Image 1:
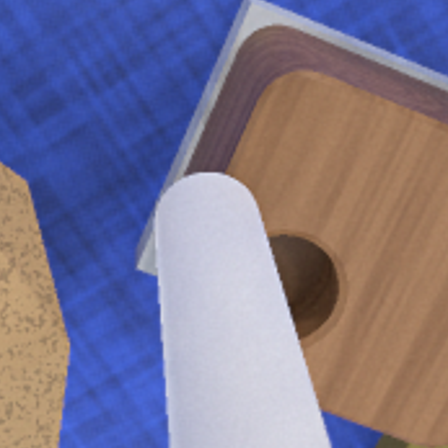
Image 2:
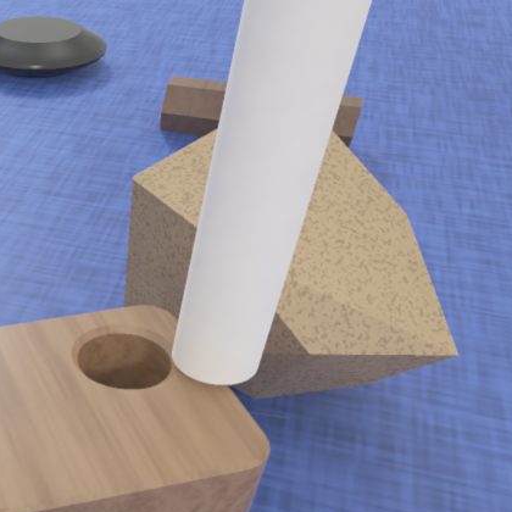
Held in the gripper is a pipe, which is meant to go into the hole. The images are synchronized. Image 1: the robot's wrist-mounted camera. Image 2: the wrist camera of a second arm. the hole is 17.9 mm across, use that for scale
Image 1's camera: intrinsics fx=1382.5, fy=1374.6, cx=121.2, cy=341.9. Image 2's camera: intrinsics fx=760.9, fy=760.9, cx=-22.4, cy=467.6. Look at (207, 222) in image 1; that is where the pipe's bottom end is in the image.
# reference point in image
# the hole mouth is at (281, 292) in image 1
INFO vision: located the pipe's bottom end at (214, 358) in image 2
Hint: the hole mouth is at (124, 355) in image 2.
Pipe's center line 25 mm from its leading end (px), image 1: (217, 281)
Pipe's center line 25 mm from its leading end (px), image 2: (246, 234)
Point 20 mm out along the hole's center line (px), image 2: (139, 260)
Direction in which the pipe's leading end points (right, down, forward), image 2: [0.01, 0.70, 0.71]
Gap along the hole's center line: 1 mm
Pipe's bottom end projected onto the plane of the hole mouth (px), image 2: (213, 362)
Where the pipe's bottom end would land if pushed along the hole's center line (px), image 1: (206, 220)
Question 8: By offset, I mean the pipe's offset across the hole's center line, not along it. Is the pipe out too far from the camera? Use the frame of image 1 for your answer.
No
